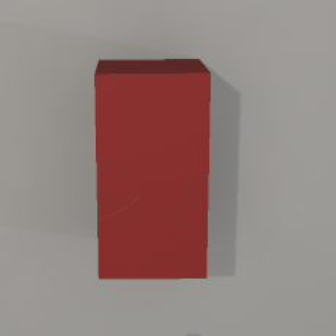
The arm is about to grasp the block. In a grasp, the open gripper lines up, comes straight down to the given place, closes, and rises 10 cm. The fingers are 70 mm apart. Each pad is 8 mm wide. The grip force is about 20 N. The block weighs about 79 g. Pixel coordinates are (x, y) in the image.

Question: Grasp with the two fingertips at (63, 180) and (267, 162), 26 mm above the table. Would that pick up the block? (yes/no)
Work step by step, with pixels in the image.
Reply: Way in: clear.
The fingers overlap it by 7 mm from their tips.
Width at the pads: 37 mm
Once gripped, the pads press on it head-on.
Weight: about 79 g
Center of mass: (150, 165), 1 mm horizontally from the middle of where it's gripped
The pads can hold that.
Answer: yes
